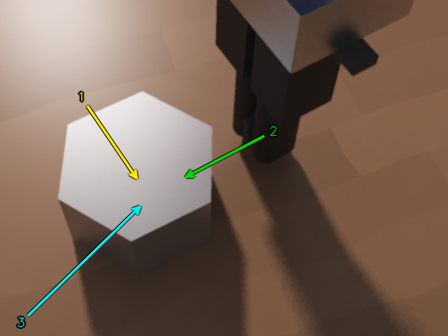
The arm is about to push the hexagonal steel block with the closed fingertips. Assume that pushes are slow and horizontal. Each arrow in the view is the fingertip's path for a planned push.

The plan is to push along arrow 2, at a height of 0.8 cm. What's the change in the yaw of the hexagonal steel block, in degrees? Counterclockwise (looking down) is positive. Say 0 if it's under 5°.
0
